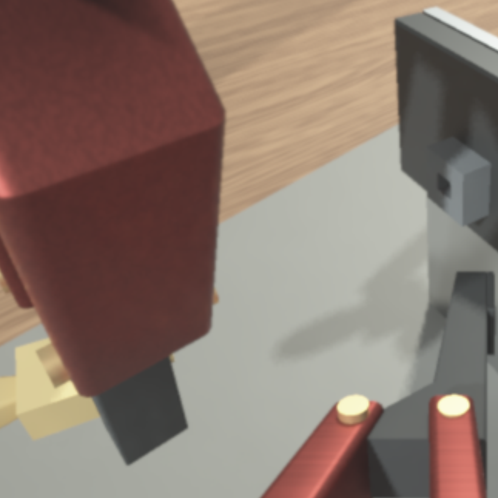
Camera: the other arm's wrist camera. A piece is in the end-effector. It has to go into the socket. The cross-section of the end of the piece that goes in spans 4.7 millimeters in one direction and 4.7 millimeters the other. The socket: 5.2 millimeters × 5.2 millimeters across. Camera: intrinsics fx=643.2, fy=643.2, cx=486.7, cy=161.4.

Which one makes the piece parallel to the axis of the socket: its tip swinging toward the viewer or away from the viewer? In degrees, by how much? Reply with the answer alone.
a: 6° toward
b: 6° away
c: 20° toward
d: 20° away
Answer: b
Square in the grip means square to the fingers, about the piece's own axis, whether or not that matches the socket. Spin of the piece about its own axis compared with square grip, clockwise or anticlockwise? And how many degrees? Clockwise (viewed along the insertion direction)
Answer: Unclear from this view: probably between 3° clockwise and 27° anticlockwise. A closer look or another angle would help.
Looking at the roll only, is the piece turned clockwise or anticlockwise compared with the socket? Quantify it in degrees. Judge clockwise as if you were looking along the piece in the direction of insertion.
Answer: Unclear from this view: probably between 29° clockwise and 0°. A closer look or another angle would help.
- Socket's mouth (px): (443, 186)
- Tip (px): (170, 345)
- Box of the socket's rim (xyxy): [437, 172, 450, 200]
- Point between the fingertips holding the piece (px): (118, 378)
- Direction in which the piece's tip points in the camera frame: [0.87, -0.23, 0.43]
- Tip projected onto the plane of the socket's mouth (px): (457, 216)
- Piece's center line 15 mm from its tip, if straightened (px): (81, 385)
